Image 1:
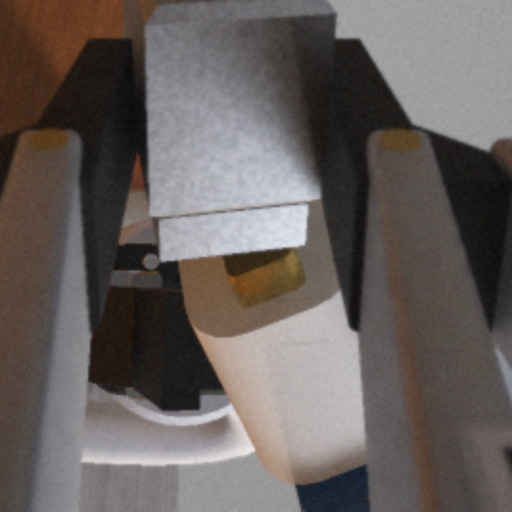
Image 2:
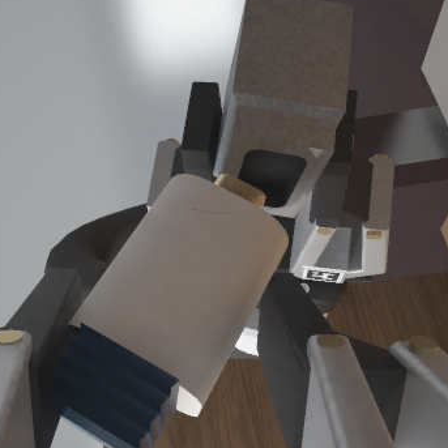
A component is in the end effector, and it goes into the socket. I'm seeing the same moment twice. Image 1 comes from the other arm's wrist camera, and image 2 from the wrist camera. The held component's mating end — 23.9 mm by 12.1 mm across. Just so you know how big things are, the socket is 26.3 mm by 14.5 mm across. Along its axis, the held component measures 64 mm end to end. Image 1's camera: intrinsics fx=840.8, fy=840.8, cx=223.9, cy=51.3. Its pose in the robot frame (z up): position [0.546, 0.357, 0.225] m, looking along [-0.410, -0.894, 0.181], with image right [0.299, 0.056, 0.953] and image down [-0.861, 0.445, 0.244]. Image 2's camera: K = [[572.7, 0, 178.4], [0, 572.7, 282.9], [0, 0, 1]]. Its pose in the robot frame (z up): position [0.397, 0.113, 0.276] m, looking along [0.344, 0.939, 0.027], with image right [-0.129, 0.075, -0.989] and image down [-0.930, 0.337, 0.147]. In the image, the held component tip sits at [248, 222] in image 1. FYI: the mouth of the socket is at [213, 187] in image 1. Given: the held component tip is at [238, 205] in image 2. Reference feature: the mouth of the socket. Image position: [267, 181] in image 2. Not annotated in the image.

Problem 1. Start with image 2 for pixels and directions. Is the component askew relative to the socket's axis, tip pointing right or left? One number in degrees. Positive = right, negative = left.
21
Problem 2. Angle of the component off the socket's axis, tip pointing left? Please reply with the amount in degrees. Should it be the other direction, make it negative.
-21
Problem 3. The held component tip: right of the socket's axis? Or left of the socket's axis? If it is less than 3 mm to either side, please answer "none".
left
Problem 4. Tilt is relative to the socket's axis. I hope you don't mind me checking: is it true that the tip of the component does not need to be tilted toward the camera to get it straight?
No
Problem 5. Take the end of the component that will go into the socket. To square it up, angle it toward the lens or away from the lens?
Toward the lens
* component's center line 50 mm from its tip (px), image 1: [328, 396]
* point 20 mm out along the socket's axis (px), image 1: [212, 278]
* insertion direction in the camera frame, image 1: [0.02, -0.90, -0.44]
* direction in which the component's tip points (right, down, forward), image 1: [-0.34, -0.81, -0.48]
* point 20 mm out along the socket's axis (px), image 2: [258, 255]
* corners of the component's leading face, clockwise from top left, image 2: [222, 170], [267, 193], [252, 236], [213, 215]
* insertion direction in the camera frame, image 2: [0.16, -0.93, 0.32]
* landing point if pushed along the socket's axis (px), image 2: [242, 178]
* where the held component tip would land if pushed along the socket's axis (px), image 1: [249, 187]
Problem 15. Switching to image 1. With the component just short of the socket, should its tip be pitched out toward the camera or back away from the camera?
Back away from the camera
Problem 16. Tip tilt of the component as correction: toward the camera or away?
As correction, the tip should be tilted 5° away from the camera.
